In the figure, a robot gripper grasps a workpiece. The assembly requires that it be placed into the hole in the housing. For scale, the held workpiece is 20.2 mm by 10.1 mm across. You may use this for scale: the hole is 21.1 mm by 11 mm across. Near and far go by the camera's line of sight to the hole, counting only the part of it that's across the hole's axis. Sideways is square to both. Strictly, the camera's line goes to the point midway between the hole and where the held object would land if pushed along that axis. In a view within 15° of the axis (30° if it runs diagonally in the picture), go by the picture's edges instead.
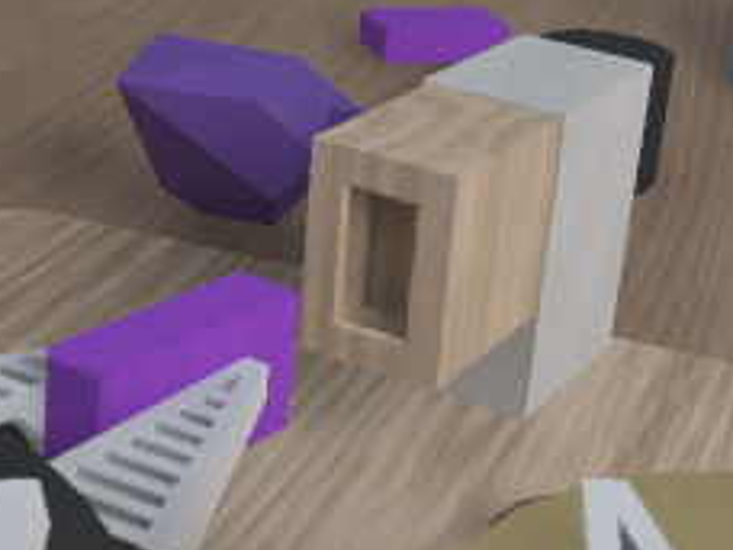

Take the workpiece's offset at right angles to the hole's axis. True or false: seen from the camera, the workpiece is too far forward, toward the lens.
False

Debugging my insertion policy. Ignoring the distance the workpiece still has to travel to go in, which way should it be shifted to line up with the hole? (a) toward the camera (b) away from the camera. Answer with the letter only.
a

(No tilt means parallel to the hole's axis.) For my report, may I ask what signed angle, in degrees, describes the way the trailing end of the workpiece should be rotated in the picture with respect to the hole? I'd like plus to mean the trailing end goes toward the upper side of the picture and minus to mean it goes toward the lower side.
-5°

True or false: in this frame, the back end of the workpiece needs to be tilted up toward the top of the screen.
False

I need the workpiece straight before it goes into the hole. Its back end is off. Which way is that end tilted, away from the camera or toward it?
Away from the camera.

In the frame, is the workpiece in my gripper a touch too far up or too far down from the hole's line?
down

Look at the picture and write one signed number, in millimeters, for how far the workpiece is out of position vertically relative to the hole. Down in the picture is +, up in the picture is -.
+1.8 mm

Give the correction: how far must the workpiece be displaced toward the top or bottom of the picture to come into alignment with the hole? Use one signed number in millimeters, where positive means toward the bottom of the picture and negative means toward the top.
-1.8 mm
